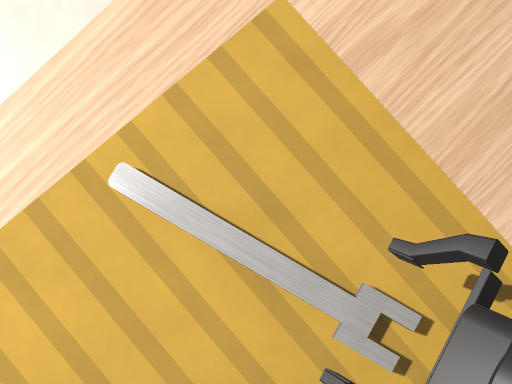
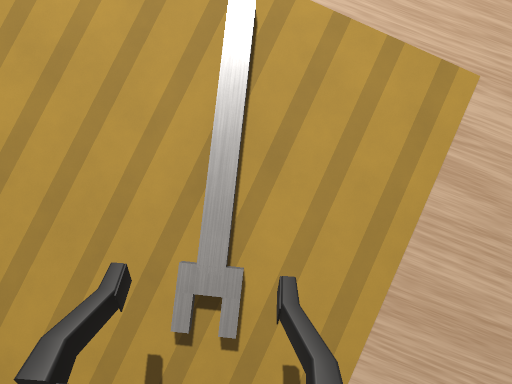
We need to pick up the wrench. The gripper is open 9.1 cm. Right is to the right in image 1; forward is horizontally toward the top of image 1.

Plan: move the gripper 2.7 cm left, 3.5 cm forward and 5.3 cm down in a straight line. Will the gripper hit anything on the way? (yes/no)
no
